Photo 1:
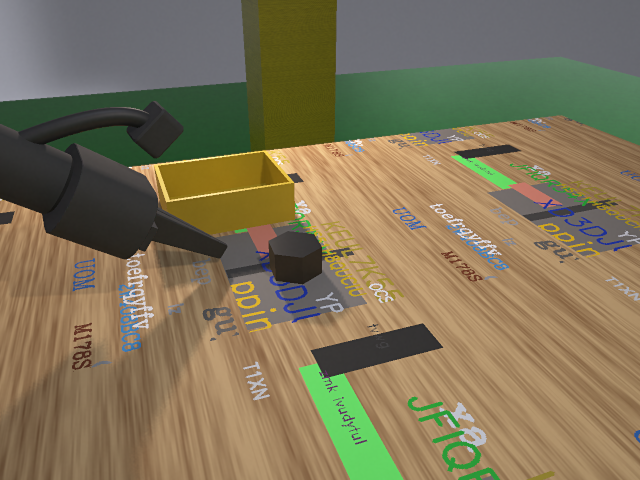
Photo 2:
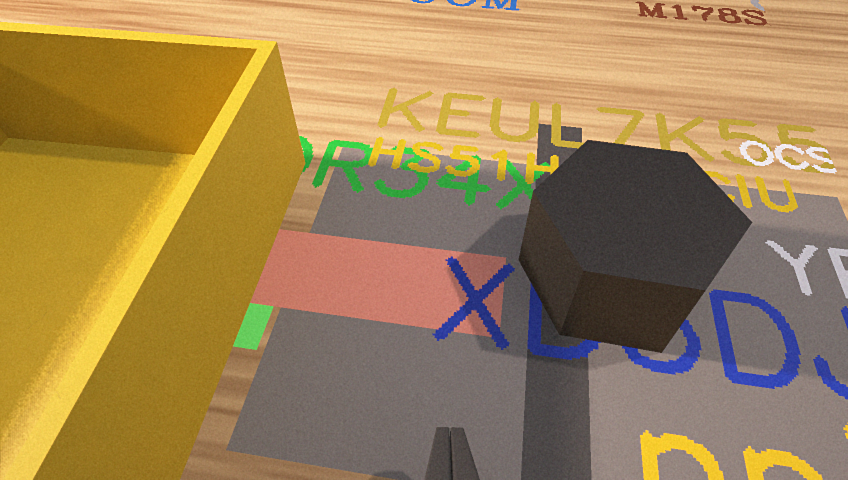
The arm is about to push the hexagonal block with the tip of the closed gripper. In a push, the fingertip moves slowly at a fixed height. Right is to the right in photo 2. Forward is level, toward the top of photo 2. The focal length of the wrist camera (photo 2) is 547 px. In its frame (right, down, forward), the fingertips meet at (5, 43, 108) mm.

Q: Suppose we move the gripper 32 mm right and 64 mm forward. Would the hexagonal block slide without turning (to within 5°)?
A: No

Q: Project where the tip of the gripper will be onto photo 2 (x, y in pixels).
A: (561, 215)

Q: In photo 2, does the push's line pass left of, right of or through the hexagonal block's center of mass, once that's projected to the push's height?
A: Left of it
